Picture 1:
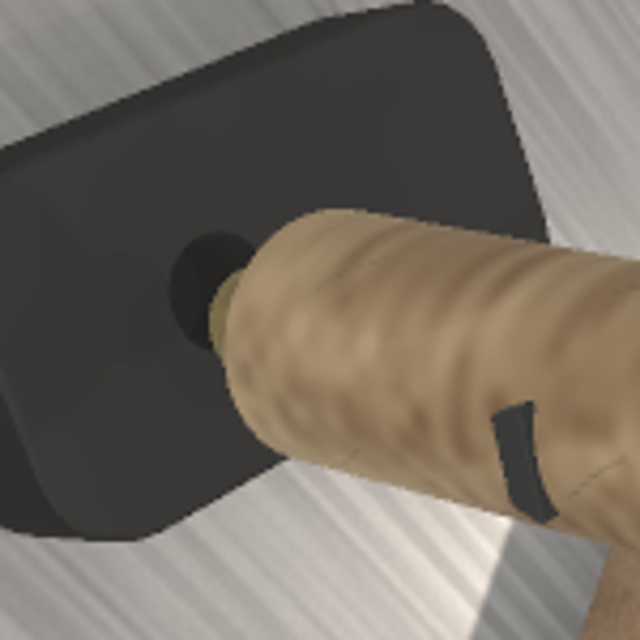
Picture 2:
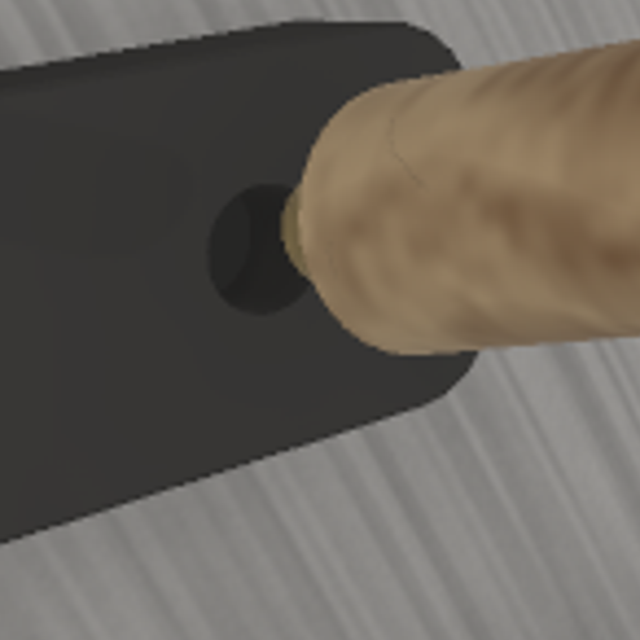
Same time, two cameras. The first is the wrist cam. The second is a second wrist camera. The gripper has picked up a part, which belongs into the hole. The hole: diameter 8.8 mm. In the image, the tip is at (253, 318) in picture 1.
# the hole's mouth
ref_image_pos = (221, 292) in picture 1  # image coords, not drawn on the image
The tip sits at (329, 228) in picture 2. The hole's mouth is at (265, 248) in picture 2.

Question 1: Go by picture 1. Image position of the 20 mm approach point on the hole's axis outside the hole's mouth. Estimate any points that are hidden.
(398, 283)
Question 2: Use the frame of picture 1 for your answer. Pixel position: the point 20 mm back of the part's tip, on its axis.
(437, 359)
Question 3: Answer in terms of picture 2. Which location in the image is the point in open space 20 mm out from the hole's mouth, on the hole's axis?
(445, 275)
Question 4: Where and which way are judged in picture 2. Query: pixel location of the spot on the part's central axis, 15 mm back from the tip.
(474, 209)
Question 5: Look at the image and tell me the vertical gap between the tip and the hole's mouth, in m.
0.0052
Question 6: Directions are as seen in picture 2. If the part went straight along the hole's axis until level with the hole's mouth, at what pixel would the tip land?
(285, 222)
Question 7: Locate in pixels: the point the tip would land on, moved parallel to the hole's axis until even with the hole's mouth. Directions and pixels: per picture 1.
(210, 320)
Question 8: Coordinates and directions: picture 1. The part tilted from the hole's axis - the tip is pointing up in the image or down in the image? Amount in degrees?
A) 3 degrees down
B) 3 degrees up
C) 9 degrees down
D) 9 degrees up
D
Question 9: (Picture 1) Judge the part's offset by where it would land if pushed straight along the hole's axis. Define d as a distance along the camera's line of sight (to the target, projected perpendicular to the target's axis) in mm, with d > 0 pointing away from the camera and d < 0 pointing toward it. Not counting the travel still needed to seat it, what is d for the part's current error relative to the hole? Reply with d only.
-1.1
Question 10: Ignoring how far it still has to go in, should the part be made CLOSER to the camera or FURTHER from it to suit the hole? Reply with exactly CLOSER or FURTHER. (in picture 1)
FURTHER
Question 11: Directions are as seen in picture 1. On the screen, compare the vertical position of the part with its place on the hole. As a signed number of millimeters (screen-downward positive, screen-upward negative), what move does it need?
-2.0 mm
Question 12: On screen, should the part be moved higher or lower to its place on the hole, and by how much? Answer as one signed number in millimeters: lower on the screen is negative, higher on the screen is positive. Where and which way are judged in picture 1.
+2.0 mm
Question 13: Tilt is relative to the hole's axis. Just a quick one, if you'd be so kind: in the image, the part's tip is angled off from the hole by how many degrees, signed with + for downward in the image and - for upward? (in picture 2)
+9°
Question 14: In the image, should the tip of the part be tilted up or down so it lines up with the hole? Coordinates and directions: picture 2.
up
